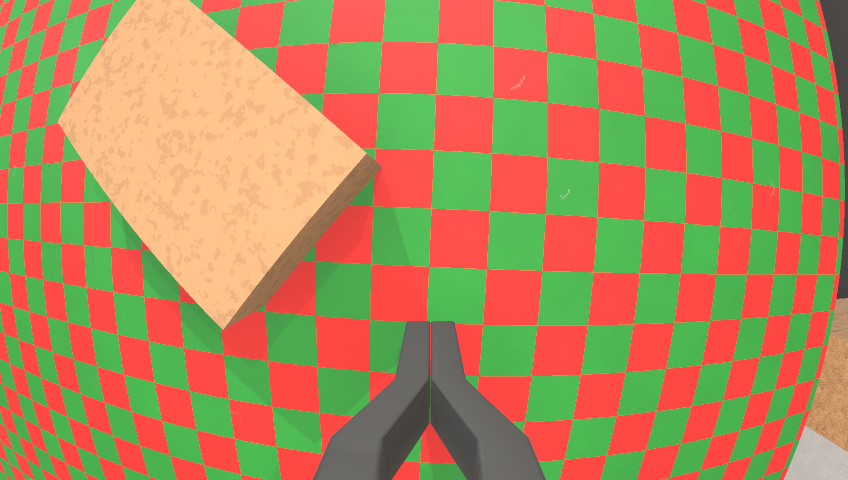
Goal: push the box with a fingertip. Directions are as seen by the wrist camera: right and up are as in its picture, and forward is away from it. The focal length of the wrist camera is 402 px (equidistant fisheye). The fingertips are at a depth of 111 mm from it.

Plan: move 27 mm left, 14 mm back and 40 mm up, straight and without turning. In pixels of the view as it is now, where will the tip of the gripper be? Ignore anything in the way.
(321, 200)

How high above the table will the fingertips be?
22 mm

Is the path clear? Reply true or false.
false

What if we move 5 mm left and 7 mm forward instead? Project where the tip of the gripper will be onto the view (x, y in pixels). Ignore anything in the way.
(414, 342)

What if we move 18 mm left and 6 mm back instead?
(365, 353)
